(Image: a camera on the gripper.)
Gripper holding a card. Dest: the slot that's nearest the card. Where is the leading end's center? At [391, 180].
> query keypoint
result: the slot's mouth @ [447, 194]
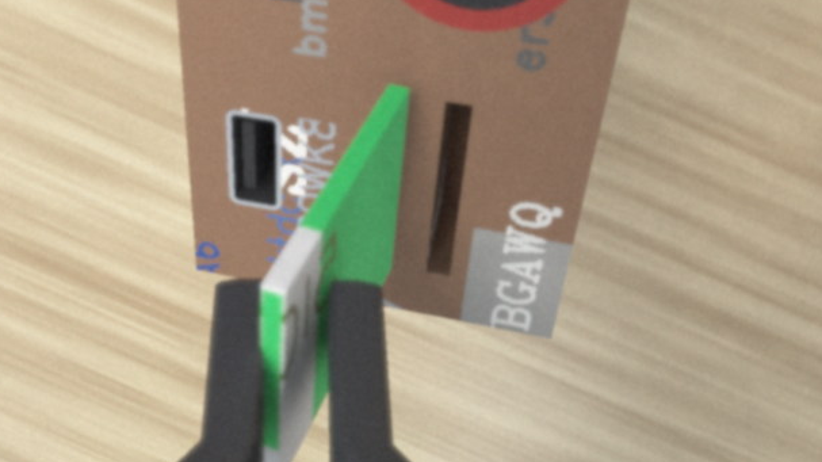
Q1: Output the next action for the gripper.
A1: Swing the card's tail end 9° to the right and 3° away from the viewer, pivoting on its leading end. Move the card 6.2 mm to the right and 2.3 mm away from the viewer. Then slide it straight in.
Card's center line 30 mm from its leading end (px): [280, 377]
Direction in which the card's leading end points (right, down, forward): [0.40, -0.53, 0.74]
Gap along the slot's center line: 2.6 mm
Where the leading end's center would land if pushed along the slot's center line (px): [395, 164]
